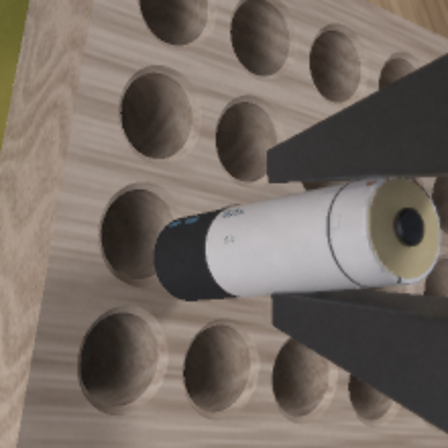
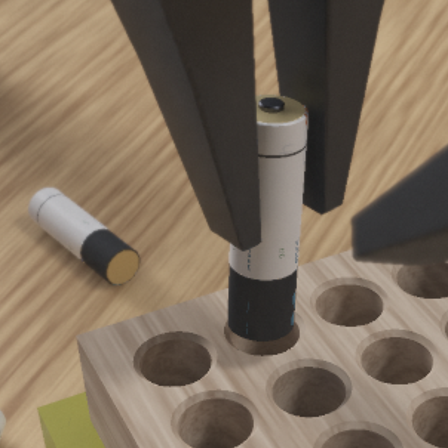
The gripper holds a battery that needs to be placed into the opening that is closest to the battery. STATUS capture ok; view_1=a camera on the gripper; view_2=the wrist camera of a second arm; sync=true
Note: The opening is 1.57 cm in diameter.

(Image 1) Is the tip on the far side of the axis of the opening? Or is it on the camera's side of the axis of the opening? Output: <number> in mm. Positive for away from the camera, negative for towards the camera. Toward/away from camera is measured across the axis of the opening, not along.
5
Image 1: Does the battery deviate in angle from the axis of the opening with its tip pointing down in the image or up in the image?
down
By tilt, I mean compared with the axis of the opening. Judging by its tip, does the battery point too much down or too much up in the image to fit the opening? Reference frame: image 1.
down
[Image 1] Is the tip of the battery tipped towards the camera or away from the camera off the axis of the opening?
away
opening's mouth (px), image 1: (143, 234)
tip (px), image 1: (187, 259)
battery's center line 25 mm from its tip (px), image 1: (280, 245)
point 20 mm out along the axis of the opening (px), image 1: (213, 235)
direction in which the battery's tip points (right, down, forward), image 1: [-0.59, 0.20, 0.78]
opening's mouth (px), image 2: (264, 329)
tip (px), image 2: (260, 323)
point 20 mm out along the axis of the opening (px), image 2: (262, 257)
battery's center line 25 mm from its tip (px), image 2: (265, 222)
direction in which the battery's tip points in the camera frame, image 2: [-0.06, 0.82, 0.57]
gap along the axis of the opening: 7 mm
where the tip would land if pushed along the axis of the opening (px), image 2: (261, 347)
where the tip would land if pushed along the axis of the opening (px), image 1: (165, 257)
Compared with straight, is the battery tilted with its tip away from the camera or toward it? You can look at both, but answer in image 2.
It's tilted with its tip toward the camera.
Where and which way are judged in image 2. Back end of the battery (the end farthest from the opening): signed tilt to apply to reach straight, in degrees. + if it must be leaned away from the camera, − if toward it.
-6°
